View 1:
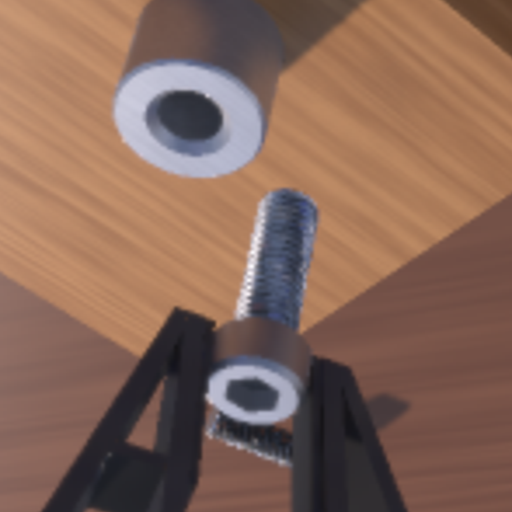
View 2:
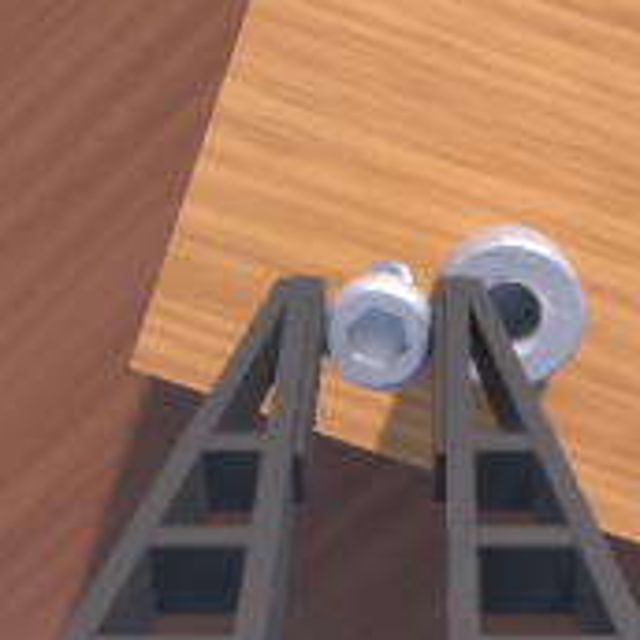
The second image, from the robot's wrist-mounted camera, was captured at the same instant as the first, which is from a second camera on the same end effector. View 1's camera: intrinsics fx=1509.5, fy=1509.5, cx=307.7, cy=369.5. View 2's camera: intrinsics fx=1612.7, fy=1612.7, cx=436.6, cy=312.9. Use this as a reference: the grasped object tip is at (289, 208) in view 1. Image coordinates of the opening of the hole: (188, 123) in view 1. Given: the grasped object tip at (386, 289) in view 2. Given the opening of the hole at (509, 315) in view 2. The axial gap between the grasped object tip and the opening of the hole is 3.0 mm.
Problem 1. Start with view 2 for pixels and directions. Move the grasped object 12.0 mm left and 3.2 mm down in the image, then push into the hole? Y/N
No. That move goes the wrong way. Move the grasped object 12.0 mm right and 3.2 mm down in the image. Then slide it straight in.
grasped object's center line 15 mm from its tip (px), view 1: (266, 324)
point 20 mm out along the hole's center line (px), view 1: (146, 276)
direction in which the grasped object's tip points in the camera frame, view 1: [0.13, -0.77, 0.62]
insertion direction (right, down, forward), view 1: [0.13, -0.77, 0.62]
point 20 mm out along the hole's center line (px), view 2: (519, 359)
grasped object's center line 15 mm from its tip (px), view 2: (381, 319)
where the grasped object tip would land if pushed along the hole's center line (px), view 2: (387, 284)
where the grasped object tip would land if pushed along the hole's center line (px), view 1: (293, 187)
